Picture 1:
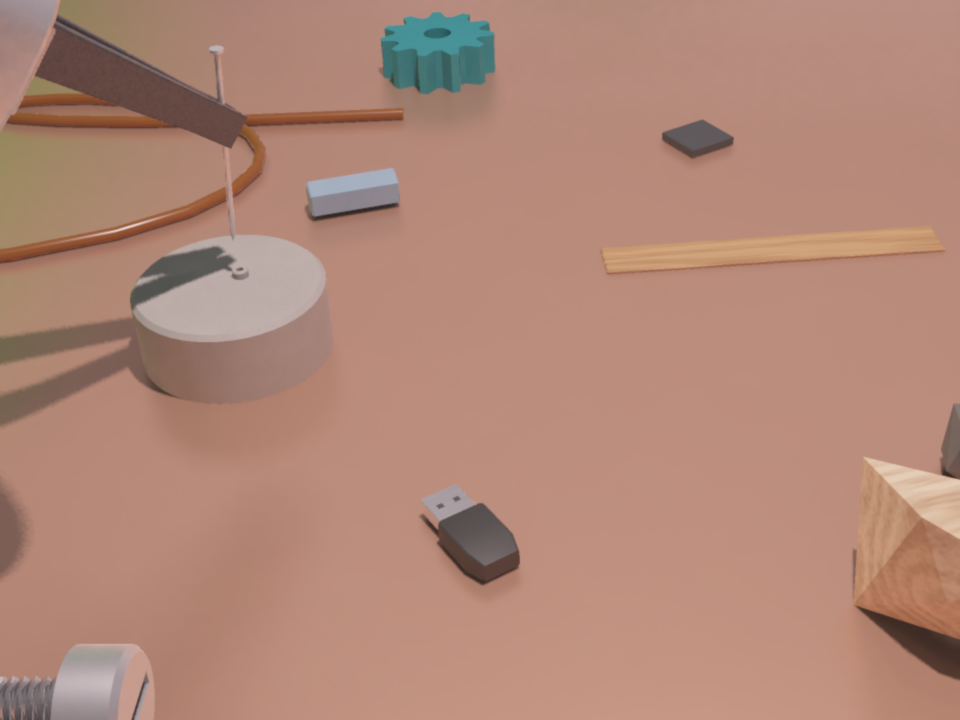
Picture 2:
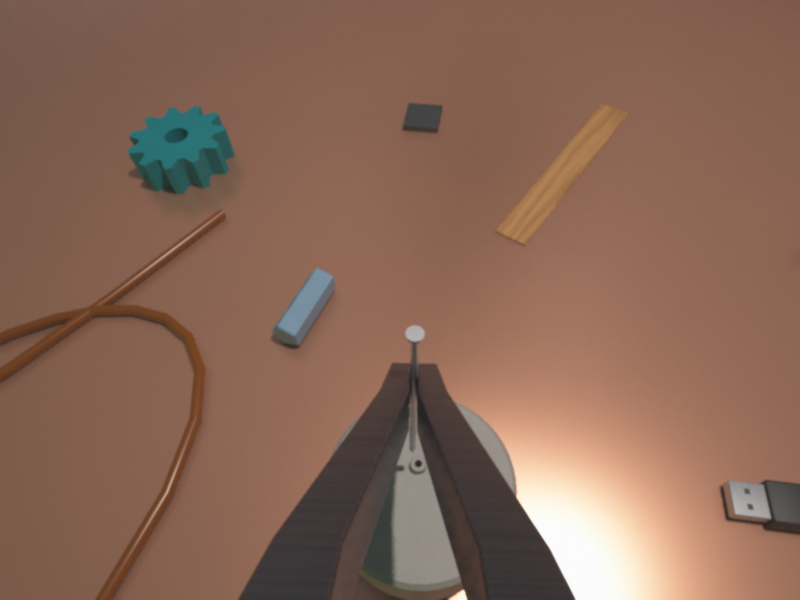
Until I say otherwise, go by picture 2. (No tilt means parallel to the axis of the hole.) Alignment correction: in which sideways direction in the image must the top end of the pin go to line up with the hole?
Left
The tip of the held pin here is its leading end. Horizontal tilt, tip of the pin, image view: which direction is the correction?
Right
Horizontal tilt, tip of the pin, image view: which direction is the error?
Left
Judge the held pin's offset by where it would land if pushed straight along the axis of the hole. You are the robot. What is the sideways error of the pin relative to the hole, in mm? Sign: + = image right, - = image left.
-2 mm
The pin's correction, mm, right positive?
2 mm
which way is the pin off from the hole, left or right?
left
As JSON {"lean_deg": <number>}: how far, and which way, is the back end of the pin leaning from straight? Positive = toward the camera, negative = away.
{"lean_deg": -4}
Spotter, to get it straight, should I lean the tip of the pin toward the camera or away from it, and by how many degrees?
Away from the camera, 4°
